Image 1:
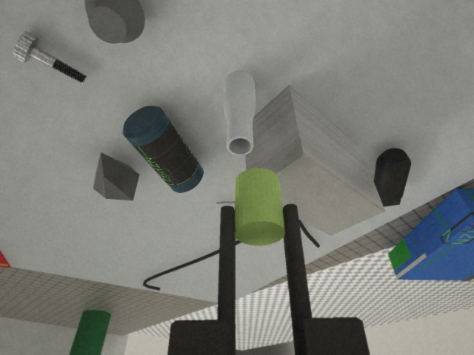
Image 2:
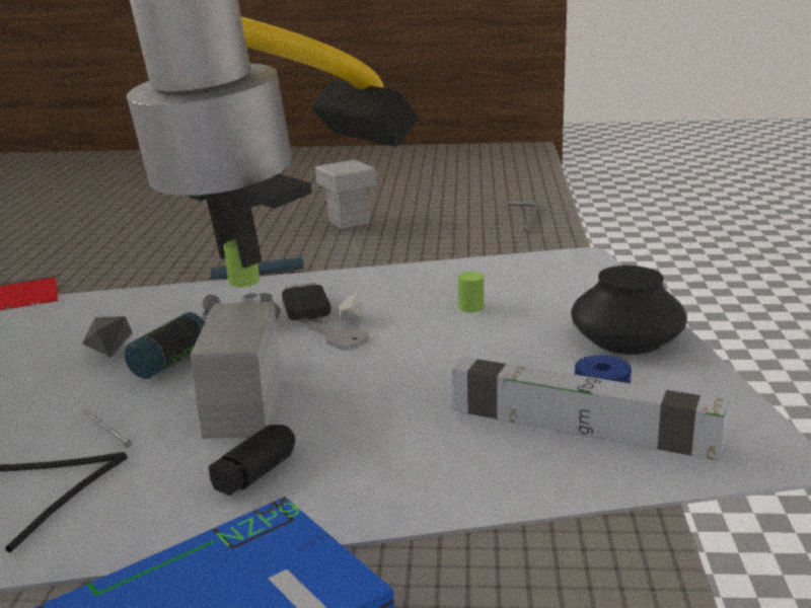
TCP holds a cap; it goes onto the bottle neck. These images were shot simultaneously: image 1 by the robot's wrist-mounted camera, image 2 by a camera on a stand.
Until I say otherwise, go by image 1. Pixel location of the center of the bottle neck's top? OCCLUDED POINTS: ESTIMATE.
(240, 146)
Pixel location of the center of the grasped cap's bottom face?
(256, 182)
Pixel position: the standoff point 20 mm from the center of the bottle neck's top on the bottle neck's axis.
(240, 186)
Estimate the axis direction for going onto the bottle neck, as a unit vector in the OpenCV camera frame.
[-0.01, -0.77, 0.64]
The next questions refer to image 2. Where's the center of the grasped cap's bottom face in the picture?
(244, 281)
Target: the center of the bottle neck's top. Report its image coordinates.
(250, 296)
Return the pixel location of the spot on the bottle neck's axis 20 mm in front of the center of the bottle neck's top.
(247, 263)
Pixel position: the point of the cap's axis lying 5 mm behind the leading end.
(243, 273)
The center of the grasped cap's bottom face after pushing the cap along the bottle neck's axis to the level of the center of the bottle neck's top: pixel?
(246, 302)
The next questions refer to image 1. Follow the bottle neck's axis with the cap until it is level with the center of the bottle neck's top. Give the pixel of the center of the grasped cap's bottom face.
(255, 158)
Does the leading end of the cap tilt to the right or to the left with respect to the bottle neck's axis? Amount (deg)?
0°
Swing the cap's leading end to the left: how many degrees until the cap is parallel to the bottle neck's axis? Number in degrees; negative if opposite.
0
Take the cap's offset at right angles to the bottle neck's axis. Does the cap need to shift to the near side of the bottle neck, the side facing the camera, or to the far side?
near
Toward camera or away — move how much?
7 mm toward the camera.
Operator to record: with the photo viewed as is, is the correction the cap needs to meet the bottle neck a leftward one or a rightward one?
Leftward
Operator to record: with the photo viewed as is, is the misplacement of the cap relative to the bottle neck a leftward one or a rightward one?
Rightward
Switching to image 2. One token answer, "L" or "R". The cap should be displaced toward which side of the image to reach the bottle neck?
R
